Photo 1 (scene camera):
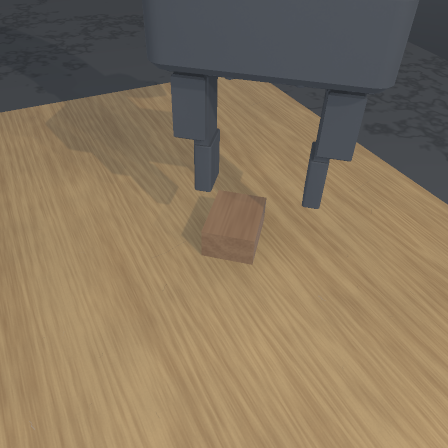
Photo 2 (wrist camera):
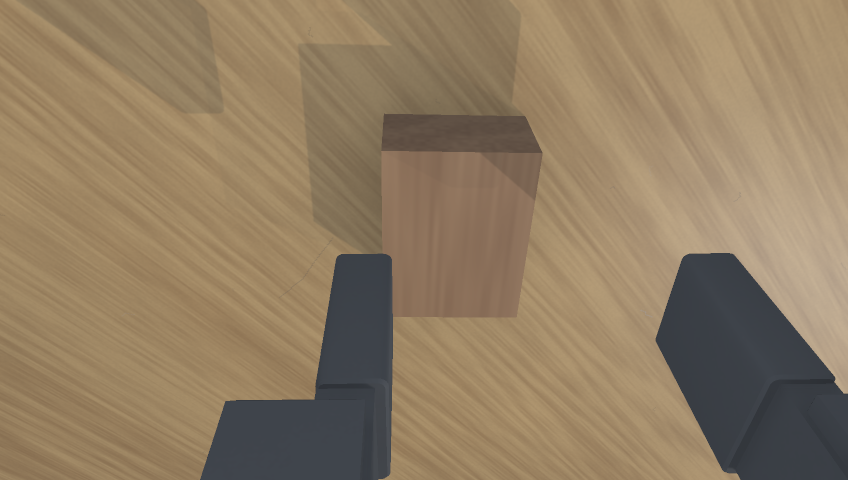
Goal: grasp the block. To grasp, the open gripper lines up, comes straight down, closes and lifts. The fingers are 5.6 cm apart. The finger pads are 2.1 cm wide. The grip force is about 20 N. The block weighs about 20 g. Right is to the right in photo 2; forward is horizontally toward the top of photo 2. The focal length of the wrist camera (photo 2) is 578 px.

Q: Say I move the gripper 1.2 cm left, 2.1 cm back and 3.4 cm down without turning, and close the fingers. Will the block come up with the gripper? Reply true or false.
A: true

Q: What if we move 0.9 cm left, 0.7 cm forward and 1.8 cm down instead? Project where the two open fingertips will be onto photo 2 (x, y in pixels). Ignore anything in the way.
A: (349, 223) and (602, 223)

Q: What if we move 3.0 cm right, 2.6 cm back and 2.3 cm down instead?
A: (512, 318) and (722, 317)

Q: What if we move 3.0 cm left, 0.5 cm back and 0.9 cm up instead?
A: (233, 354) and (524, 352)

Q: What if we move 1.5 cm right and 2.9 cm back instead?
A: (461, 398) and (701, 395)

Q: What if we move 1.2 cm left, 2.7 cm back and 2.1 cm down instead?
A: (351, 330) and (566, 328)

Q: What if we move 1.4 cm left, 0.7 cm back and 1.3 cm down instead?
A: (331, 288) and (578, 287)

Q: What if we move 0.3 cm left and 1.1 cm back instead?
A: (379, 342) and (640, 340)
